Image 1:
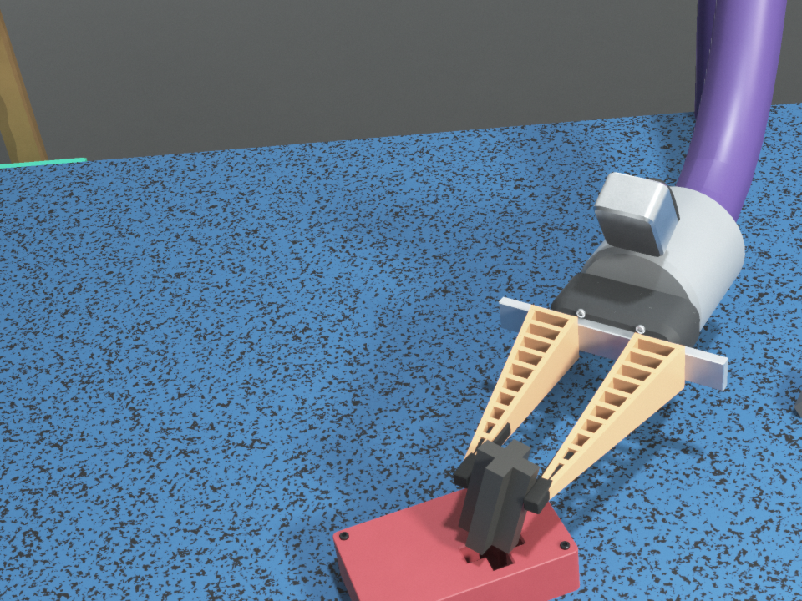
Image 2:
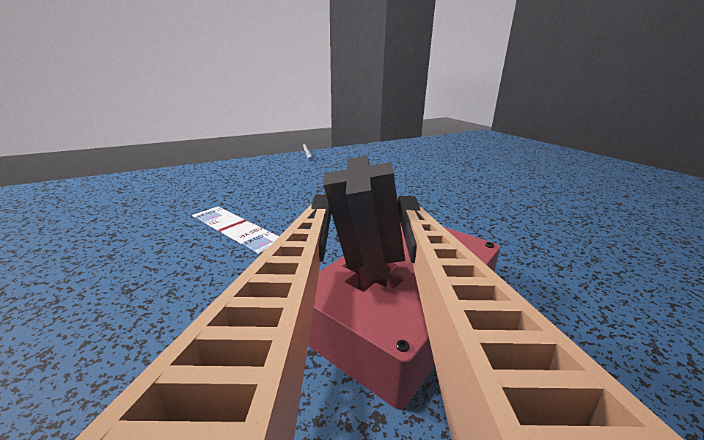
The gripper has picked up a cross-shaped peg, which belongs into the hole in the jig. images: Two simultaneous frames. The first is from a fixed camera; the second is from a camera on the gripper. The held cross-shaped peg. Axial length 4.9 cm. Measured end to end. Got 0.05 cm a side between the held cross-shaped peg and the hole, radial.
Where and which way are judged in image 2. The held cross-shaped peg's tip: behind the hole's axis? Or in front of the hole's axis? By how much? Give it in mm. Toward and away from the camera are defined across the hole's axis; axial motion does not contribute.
1.0 mm behind

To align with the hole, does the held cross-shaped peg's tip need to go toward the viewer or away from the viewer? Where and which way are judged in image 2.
toward

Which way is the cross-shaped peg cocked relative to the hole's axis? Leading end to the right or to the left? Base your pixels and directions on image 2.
right

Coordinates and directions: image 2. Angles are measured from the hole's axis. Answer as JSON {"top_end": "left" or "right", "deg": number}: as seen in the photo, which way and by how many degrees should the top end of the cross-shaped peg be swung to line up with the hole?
{"top_end": "right", "deg": 10.6}

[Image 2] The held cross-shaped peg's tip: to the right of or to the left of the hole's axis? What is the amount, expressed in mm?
0.8 mm right

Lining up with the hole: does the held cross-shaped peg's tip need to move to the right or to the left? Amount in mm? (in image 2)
0.8 mm left

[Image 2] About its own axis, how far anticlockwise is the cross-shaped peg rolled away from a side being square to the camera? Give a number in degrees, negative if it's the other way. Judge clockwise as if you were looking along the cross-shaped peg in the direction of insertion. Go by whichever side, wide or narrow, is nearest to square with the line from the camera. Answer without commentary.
-4.9

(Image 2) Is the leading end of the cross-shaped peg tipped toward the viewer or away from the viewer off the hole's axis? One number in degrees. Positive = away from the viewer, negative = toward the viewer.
12.5

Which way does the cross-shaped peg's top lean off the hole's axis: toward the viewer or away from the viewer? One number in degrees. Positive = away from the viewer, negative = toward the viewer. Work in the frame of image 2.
-12.5

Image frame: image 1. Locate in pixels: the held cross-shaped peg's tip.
(487,534)

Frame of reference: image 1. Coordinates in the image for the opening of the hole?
(491,545)

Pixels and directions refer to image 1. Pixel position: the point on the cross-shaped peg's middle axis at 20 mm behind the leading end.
(496,504)

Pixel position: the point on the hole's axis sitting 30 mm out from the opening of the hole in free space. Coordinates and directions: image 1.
(486,501)

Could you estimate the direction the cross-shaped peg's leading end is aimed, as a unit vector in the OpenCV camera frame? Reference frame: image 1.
[-0.16, 0.83, 0.54]

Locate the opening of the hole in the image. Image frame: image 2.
(373,272)

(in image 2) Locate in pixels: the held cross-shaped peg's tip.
(375,258)

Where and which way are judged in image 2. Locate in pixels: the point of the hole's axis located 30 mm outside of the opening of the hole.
(376,218)

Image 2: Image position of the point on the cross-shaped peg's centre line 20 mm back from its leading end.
(369,227)

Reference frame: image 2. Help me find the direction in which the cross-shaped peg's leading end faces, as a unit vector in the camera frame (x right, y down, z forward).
[0.18, 0.78, 0.60]

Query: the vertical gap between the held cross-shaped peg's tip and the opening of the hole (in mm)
7.6

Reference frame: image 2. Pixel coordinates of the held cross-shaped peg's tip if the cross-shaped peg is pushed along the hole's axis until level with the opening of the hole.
(375,270)

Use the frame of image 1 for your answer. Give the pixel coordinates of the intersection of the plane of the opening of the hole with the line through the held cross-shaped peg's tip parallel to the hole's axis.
(489,545)
